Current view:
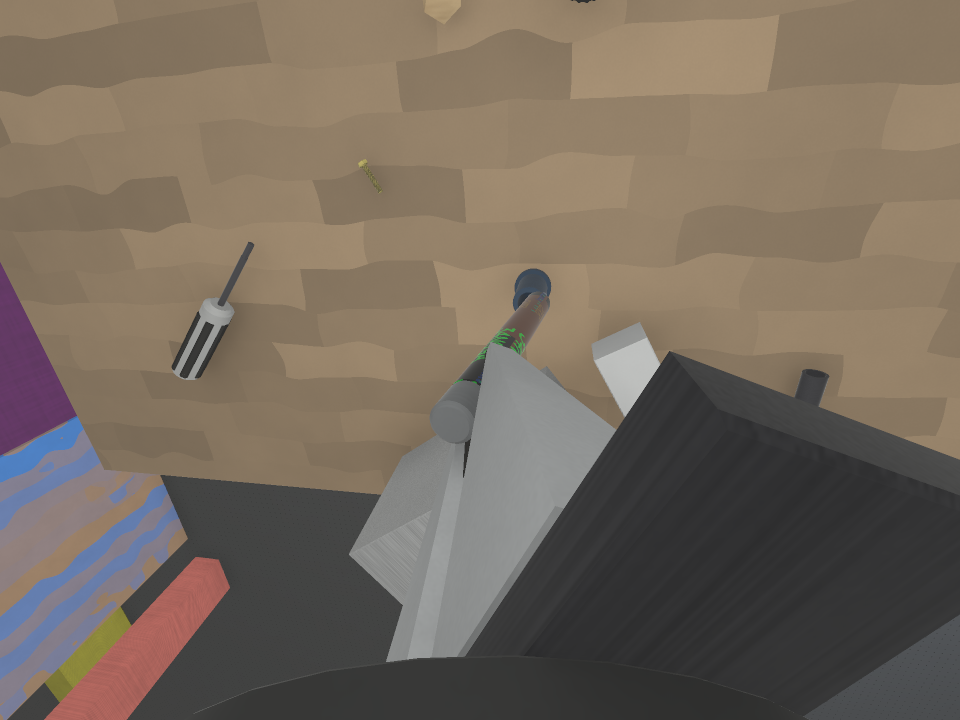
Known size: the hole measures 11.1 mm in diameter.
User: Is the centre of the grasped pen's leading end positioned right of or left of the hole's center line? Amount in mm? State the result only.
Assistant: 7 mm right
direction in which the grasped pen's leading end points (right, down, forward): [0.30, -0.36, 0.88]
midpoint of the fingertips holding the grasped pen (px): (487, 374)
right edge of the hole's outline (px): (540, 305)
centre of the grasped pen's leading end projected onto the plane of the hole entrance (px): (545, 289)
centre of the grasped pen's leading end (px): (545, 293)
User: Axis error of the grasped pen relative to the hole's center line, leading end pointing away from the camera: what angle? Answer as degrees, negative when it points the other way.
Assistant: 1
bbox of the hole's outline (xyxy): [517, 292, 540, 314]
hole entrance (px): (528, 303)
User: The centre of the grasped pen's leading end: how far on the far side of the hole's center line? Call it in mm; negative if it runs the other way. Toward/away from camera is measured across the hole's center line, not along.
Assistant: -8
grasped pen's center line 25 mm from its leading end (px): (535, 307)
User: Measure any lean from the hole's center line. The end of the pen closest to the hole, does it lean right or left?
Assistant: It leans right.
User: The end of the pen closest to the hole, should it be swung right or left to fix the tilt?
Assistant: It should be swung left.
